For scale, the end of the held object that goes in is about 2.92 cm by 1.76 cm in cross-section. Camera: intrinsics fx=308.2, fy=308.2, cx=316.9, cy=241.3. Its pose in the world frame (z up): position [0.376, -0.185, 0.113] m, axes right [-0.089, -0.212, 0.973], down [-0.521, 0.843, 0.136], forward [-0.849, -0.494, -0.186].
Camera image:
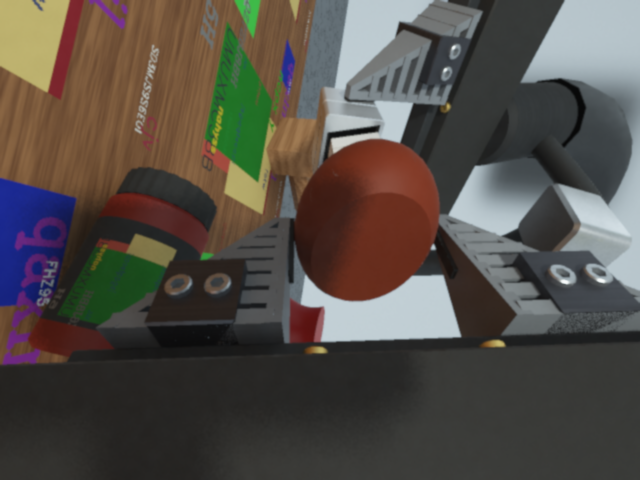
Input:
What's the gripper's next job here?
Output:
It's lined up and straight, so guide it straight in.

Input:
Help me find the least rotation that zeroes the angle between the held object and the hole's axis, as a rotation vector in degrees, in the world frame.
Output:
[0, 0, 0]

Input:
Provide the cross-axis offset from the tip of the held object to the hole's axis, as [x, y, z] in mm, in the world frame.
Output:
[-0.1, 0.0, 0.0]

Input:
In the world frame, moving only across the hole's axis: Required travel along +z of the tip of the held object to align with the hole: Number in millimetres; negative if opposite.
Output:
0.0
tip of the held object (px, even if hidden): (347,162)
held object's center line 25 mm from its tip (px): (355,196)
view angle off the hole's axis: 30 degrees
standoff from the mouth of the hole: 2.2 mm
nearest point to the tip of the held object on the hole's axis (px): (347,162)
